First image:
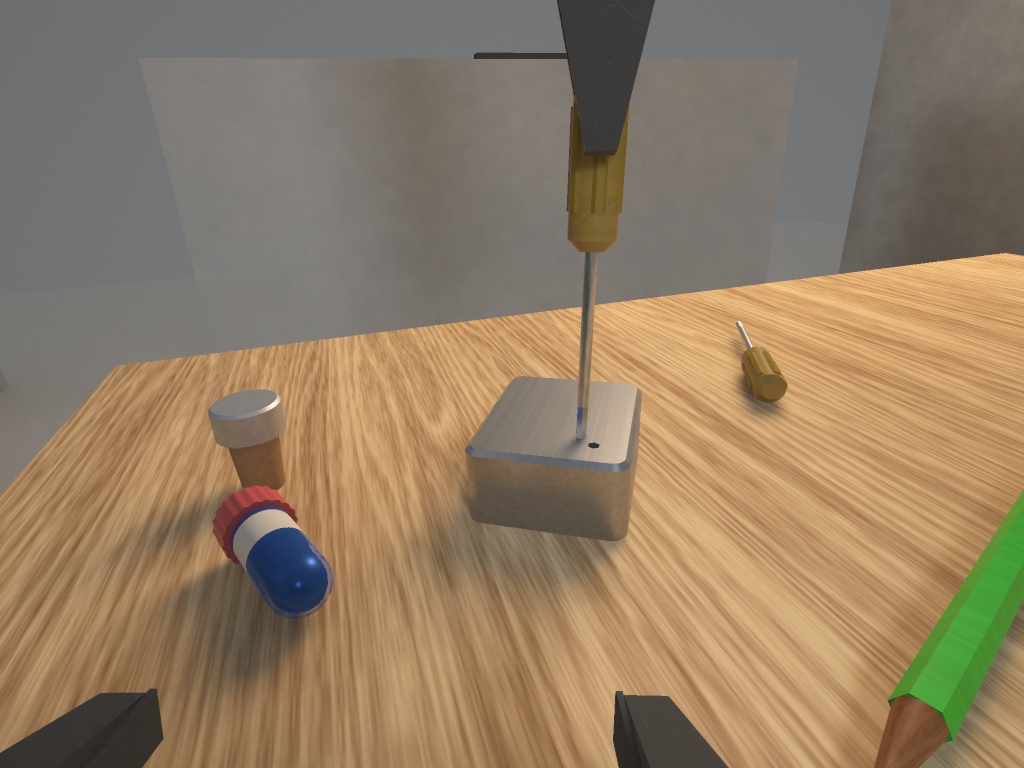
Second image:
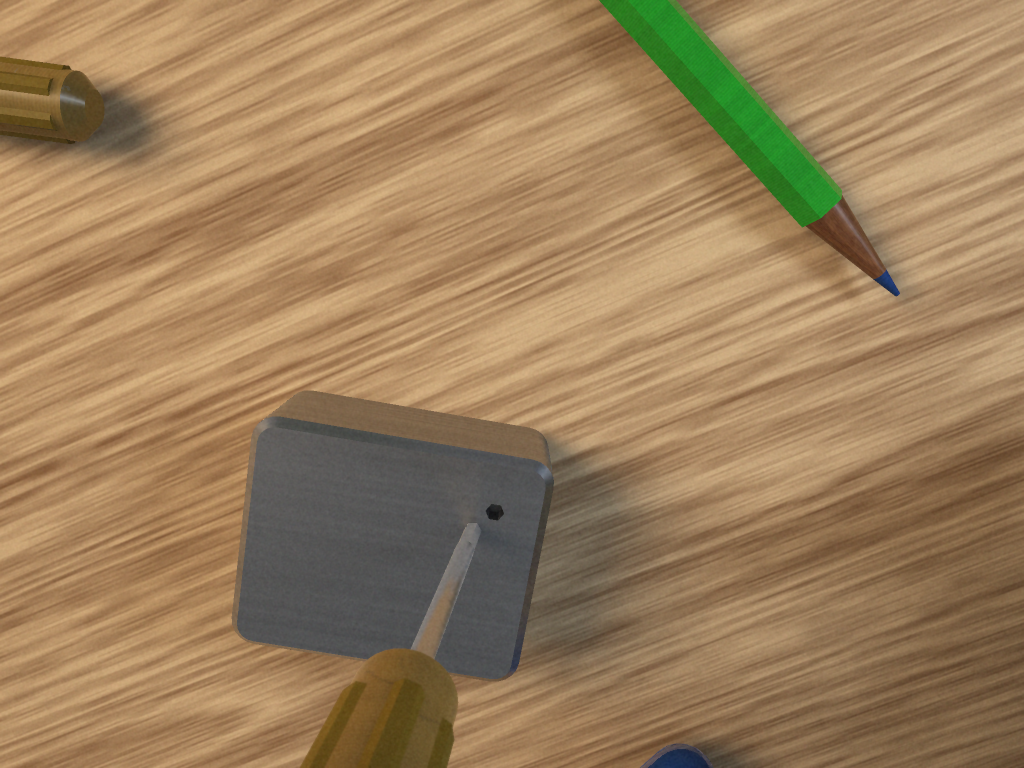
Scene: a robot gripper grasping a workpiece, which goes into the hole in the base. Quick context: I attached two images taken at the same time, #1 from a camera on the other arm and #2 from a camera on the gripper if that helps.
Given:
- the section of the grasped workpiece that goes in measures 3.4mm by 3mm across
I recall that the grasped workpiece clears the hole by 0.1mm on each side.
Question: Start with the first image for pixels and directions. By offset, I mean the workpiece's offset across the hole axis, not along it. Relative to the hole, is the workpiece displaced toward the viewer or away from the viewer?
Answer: Away from the viewer
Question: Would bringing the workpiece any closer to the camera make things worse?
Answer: No
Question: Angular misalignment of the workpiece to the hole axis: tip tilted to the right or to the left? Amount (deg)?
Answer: Left, 2°
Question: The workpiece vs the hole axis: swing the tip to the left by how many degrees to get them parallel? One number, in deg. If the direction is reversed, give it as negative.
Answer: -2
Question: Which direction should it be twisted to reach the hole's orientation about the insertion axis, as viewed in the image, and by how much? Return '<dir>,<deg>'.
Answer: clockwise,10
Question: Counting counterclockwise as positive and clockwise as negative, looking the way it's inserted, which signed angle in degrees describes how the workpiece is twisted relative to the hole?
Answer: 10°
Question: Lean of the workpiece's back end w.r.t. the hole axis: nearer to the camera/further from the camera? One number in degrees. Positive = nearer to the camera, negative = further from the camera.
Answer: -5
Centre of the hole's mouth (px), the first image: [593, 445]
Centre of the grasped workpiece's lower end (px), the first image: [581, 437]
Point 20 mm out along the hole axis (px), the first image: [595, 381]
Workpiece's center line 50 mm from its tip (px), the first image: [590, 266]
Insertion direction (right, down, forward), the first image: [0.04, 0.92, 0.40]
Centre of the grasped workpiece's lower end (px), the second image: [472, 530]
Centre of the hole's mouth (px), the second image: [494, 512]
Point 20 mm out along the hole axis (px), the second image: [492, 556]
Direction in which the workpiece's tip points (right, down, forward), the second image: [0.09, -0.17, 0.98]
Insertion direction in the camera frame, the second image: [0.00, -0.21, 0.98]
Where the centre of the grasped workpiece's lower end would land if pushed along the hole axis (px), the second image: [472, 529]
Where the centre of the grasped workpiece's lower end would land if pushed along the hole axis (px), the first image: [580, 438]
